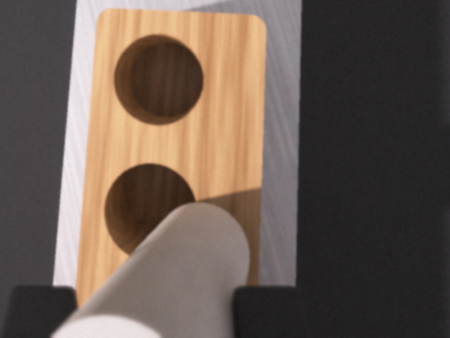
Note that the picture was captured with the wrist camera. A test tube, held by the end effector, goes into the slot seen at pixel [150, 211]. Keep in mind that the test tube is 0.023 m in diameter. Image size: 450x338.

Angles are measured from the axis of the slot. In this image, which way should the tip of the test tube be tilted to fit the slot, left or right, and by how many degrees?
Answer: Left, 9 degrees
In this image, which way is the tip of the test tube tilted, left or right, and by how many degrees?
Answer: Right, 9 degrees
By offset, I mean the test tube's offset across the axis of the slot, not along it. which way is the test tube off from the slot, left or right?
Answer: right
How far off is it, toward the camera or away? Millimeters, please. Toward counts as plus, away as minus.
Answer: -6 mm
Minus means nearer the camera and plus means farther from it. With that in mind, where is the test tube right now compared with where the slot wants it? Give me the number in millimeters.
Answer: +6 mm
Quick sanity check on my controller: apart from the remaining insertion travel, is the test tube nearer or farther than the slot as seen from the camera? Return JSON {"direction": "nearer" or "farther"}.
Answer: {"direction": "farther"}
